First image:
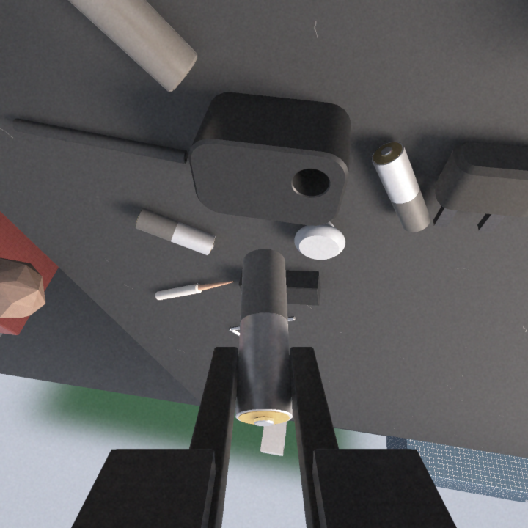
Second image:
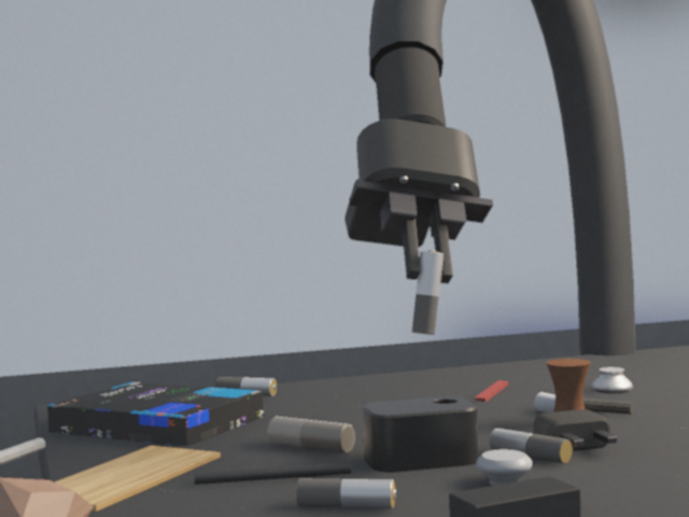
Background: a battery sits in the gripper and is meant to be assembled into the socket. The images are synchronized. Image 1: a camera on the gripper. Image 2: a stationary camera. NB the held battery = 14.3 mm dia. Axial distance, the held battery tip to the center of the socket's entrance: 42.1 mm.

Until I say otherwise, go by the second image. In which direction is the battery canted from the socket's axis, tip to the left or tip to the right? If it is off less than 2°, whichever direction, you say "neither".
Left
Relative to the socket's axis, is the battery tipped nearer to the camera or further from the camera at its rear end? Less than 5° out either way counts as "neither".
Further
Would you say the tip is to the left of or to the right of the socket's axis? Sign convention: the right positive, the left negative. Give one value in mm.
-12.2
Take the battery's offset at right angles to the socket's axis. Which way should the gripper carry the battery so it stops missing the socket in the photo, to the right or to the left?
It should carry it to the right.
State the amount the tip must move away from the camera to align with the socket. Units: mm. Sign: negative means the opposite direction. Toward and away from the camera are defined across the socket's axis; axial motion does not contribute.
1.9
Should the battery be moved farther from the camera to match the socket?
Yes
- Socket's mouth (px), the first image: x=310, y=183
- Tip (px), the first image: x=264, y=261
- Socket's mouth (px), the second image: x=445, y=401
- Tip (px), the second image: x=423, y=334
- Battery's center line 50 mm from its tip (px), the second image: x=431, y=252
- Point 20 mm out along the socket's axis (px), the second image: x=444, y=368
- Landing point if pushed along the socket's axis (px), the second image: x=425, y=402
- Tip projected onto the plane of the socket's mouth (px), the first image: x=281, y=176
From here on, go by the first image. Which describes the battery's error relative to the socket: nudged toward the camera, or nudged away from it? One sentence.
It's nudged toward the camera.
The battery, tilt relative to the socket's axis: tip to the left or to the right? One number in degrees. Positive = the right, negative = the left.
-9
